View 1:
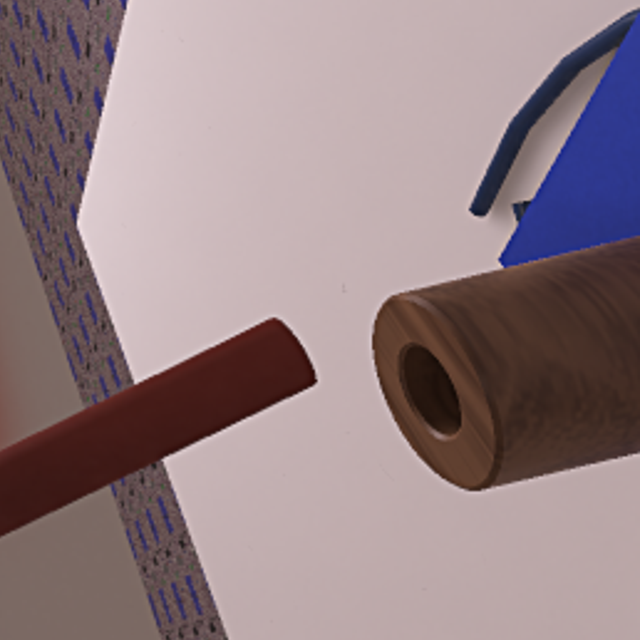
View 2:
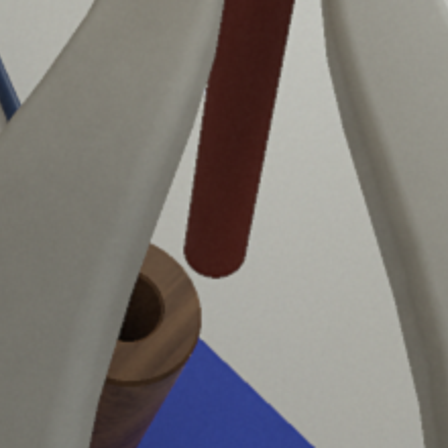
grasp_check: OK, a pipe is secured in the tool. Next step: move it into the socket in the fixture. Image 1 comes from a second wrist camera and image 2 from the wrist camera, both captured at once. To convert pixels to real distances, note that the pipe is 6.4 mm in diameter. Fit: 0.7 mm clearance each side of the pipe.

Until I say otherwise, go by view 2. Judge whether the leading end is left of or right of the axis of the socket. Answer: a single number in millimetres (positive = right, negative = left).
+5

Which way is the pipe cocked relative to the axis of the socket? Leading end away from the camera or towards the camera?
away

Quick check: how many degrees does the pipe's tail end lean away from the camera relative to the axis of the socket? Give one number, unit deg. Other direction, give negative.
-6

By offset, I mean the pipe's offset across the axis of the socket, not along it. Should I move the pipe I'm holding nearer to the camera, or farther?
I should move it nearer.

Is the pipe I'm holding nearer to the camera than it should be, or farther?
It's farther than it should be.

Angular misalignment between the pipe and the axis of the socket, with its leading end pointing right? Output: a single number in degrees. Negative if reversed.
+12

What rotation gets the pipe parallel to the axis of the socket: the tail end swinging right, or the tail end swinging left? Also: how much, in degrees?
right, 12 deg

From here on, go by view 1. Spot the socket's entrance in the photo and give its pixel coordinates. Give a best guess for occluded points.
[428, 391]

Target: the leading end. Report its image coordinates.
[292, 351]

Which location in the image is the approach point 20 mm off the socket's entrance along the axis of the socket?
[198, 446]

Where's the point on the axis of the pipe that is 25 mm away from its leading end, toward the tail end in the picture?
[27, 480]

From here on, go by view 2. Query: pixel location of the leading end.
[215, 250]

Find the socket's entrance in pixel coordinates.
[125, 304]

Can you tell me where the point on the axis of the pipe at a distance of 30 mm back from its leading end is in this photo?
[250, 39]

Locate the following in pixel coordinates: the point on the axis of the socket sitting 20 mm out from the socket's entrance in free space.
[186, 185]

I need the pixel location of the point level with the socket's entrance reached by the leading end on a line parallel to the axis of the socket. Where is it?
[182, 308]

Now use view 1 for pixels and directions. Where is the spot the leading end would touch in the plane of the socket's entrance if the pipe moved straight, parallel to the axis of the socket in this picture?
[414, 322]

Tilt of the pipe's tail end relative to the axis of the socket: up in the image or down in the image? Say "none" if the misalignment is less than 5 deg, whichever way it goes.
down

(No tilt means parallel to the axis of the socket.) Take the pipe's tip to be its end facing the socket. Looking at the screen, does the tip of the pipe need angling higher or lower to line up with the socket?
Lower
